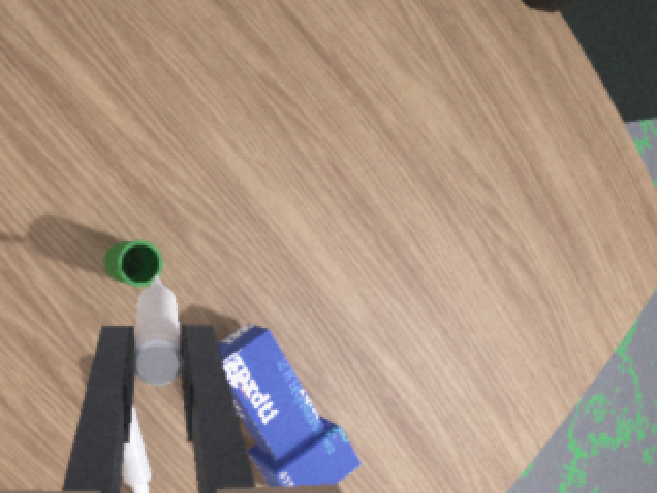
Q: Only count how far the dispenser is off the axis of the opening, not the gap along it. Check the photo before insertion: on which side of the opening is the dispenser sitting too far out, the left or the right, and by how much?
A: The right, 4.5 mm
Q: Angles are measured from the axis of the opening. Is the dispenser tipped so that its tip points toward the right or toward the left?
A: Its tip points toward the right.
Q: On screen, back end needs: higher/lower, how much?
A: Higher, 11.1°
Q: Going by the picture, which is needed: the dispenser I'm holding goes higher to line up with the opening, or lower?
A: higher
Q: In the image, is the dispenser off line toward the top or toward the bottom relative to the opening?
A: Toward the bottom
